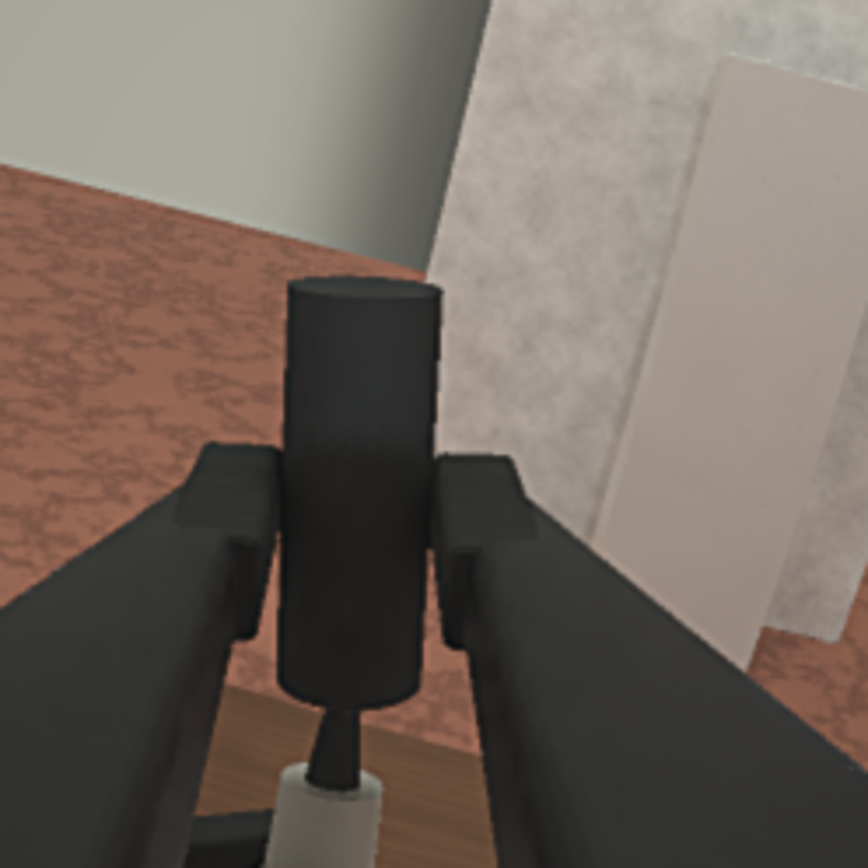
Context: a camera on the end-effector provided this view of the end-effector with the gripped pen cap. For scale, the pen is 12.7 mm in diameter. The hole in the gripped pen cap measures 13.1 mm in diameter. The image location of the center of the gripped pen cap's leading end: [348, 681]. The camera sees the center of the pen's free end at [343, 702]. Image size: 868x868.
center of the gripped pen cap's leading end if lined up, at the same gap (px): [347, 676]
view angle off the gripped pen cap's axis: 66 deg
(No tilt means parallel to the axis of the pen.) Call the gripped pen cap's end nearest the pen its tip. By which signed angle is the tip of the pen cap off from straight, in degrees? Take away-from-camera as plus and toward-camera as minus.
+7°
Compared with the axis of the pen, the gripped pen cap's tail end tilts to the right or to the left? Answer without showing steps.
left
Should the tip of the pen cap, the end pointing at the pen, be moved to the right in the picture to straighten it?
No
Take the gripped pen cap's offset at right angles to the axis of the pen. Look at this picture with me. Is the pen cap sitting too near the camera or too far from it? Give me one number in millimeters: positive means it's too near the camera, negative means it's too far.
+2.2 mm
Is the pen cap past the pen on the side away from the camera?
No
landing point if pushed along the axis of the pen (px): [344, 708]
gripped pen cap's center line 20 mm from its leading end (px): [355, 507]
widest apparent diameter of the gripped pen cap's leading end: 146 px
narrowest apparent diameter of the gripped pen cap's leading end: 59 px
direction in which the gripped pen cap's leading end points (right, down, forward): [-0.05, 0.99, 0.14]
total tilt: 9 deg
